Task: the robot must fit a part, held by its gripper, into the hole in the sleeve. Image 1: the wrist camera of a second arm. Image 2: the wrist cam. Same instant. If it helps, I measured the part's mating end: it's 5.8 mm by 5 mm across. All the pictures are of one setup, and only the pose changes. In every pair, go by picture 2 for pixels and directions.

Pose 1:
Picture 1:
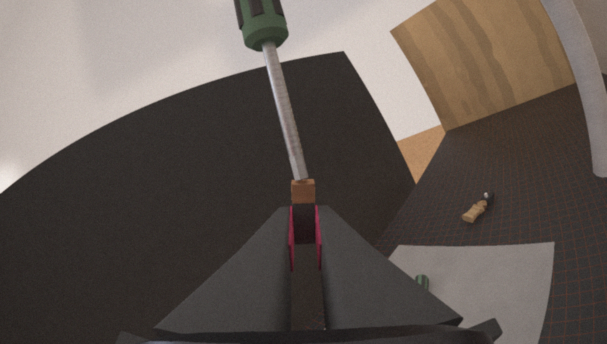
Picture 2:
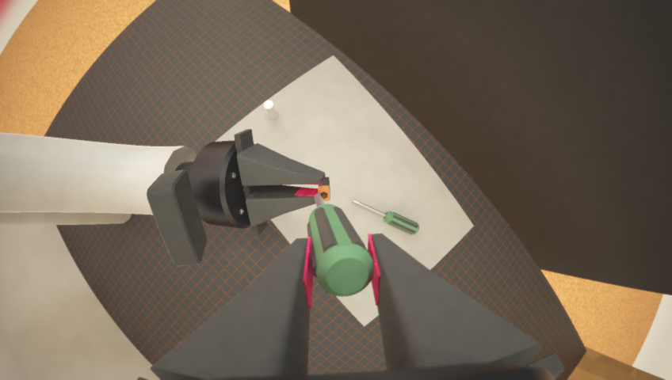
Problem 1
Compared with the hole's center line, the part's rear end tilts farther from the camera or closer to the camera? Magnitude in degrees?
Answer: 13.2° closer

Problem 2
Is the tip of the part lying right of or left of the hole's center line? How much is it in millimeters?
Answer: 5 mm left

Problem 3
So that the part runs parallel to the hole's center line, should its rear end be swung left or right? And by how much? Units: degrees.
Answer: 6.0° left
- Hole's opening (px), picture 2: (323, 195)
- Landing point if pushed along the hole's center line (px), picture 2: (317, 195)
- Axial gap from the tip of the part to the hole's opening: 2 mm

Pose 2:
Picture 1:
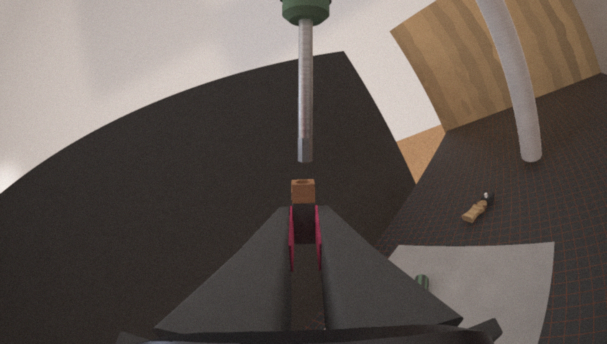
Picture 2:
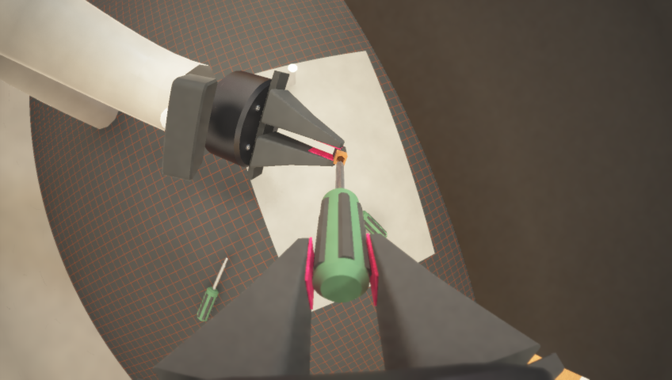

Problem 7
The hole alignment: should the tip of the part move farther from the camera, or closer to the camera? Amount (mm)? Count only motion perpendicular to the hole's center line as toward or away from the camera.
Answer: 1 mm closer

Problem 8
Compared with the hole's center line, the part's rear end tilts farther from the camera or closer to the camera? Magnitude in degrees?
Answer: 1.4° farther

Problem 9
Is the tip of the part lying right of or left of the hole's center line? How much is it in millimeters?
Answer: 1 mm left

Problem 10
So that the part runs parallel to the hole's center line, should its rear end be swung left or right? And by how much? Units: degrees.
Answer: 2.0° right
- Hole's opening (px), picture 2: (340, 159)
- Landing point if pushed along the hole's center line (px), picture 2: (339, 161)
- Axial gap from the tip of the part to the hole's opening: 9 mm

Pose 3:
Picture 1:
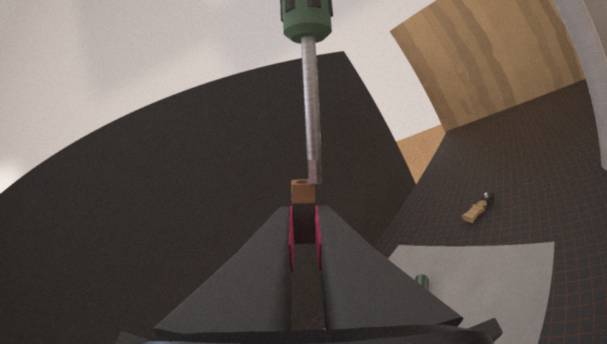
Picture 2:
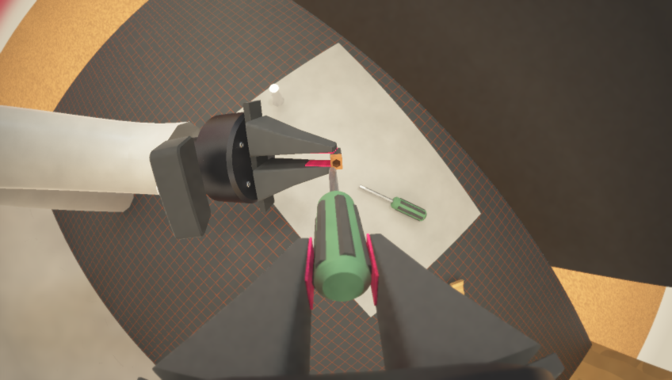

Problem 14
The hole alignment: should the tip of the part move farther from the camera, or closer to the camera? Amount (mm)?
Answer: 5 mm closer

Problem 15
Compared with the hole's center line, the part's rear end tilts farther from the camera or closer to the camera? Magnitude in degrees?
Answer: 1.0° closer

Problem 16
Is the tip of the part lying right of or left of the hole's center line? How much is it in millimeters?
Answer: 3 mm left

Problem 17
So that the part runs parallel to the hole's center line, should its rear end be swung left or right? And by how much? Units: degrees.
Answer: 1.1° left
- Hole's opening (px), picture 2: (336, 163)
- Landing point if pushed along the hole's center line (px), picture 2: (332, 170)
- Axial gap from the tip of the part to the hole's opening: 0 mm

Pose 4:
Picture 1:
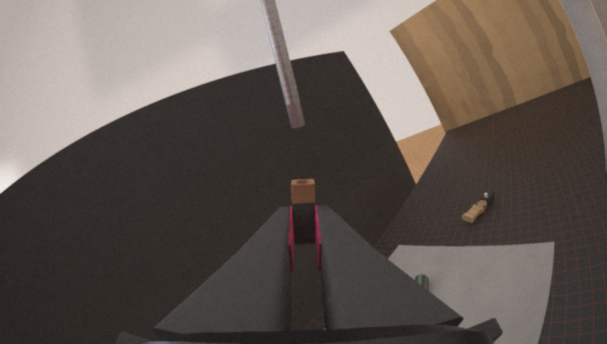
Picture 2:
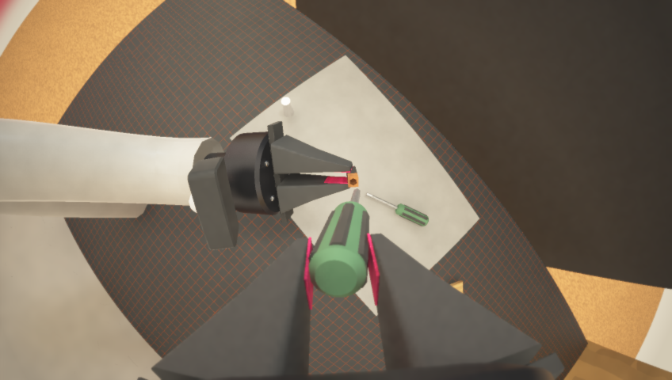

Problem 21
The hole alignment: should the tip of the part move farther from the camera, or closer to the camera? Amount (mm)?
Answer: 1 mm farther

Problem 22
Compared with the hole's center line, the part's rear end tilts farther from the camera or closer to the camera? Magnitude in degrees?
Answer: 12.4° closer

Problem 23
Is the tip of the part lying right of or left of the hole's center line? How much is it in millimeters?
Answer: 1 mm right

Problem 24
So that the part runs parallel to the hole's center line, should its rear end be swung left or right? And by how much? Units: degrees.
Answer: 6.1° right
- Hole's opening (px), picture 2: (353, 181)
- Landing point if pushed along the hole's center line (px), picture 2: (354, 180)
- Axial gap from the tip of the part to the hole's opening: 23 mm
